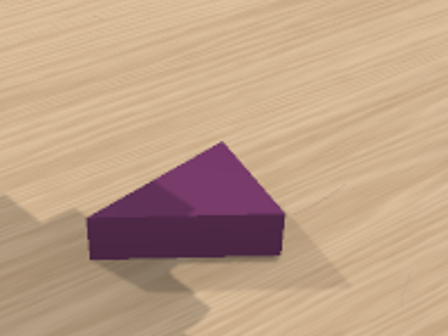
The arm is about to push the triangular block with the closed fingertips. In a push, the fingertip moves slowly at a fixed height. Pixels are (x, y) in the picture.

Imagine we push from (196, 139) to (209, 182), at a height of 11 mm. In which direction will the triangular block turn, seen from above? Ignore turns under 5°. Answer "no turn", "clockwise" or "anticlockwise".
clockwise
